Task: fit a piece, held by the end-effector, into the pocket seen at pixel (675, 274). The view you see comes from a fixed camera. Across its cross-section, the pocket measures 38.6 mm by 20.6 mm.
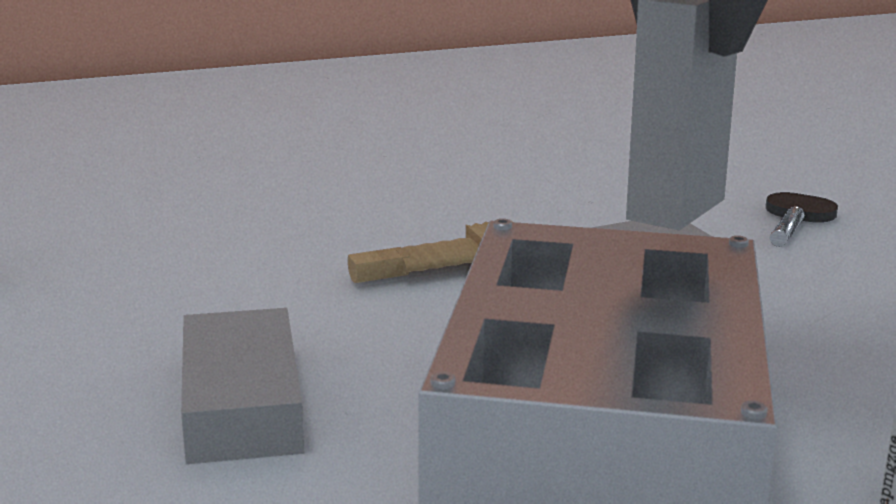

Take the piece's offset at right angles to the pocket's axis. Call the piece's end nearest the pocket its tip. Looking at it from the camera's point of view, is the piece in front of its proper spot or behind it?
behind
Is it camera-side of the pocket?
No.
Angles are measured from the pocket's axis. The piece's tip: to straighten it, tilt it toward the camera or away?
Away, by 2°.
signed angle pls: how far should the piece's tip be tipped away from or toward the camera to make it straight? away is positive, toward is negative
+2°
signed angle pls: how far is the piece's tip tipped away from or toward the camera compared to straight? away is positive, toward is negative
-2°
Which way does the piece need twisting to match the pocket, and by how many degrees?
Counterclockwise, 23°
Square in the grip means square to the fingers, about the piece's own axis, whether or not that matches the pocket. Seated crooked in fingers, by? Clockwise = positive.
-19°
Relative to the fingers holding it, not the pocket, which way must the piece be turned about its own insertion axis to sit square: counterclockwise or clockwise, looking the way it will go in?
Clockwise
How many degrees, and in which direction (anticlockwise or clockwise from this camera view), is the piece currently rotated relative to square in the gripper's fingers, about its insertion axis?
19°, anticlockwise
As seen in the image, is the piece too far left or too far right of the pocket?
Too far left
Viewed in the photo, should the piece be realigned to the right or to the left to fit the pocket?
Right
